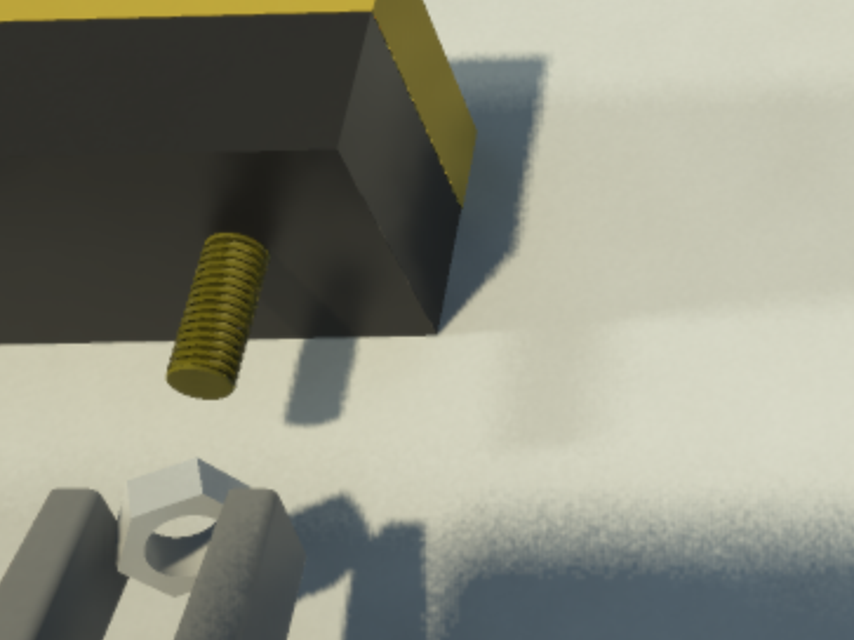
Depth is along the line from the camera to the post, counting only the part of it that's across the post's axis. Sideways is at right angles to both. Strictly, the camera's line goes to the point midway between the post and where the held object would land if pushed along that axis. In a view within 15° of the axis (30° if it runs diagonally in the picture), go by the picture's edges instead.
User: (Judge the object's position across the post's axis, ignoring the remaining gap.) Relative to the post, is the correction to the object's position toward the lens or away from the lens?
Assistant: Away from the lens
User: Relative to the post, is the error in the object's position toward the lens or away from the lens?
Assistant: Toward the lens
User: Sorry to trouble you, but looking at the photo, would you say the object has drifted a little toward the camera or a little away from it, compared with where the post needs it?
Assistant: toward
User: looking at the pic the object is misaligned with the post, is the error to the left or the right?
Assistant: to the right
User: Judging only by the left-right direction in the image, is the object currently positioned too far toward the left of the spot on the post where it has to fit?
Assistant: No
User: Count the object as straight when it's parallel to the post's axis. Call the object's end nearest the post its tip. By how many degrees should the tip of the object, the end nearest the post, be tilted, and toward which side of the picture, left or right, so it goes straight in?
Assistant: 14° to the right
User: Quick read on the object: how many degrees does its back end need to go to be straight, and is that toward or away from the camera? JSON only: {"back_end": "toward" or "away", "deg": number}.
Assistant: {"back_end": "away", "deg": 29}
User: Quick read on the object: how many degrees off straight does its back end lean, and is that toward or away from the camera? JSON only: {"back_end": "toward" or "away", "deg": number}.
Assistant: {"back_end": "toward", "deg": 29}
